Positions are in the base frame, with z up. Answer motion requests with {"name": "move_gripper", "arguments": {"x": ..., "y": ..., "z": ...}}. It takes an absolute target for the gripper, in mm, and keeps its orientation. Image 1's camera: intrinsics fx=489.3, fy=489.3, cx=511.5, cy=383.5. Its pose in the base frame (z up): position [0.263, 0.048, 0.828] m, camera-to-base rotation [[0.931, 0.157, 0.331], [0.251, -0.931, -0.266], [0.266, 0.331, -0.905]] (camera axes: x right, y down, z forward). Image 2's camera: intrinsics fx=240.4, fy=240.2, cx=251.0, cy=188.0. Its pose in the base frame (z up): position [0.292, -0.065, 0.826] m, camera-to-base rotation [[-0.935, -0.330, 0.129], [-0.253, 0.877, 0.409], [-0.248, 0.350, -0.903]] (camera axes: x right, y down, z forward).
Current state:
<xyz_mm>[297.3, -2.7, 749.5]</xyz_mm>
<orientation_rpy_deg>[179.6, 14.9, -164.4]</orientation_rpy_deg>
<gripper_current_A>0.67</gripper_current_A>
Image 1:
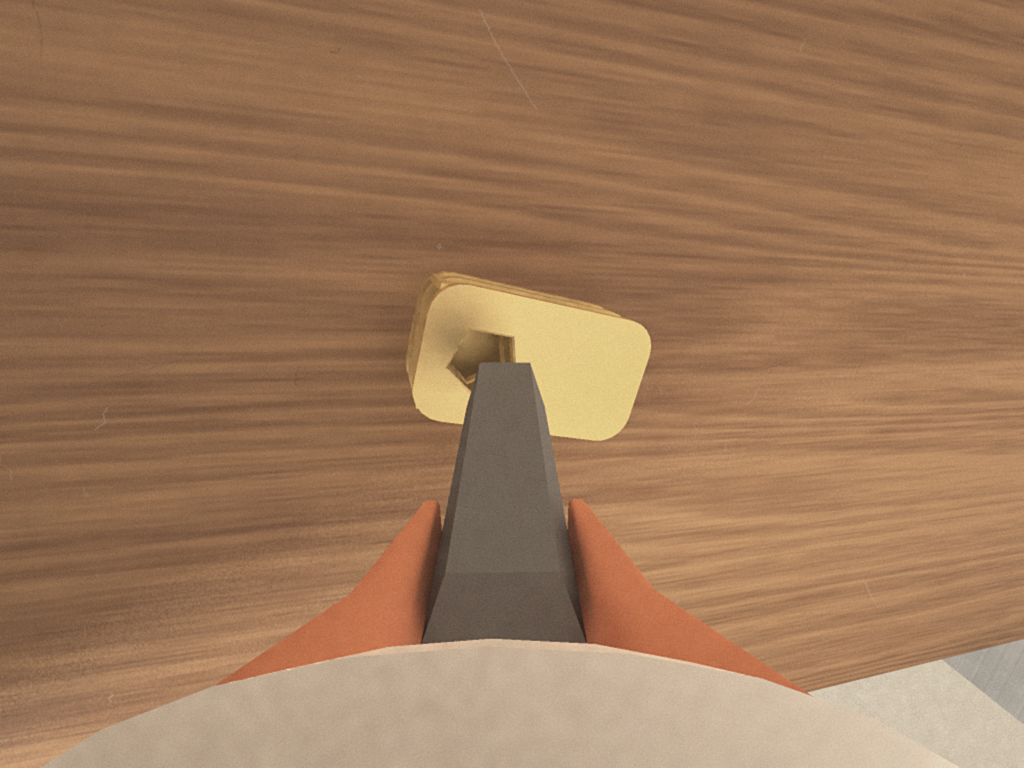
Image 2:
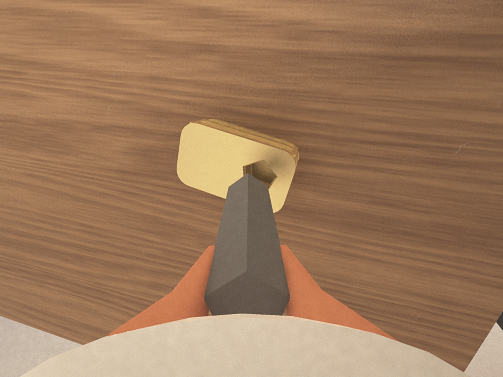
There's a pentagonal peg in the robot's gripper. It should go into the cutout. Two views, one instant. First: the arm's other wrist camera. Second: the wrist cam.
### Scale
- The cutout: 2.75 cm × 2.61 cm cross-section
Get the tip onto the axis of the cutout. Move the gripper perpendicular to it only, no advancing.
{"name": "move_gripper", "arguments": {"x": 297.6, "y": -2.2, "z": 749.5}}

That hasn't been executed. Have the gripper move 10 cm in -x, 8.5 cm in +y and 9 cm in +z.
{"name": "move_gripper", "arguments": {"x": 197.3, "y": 82.3, "z": 839.5}}
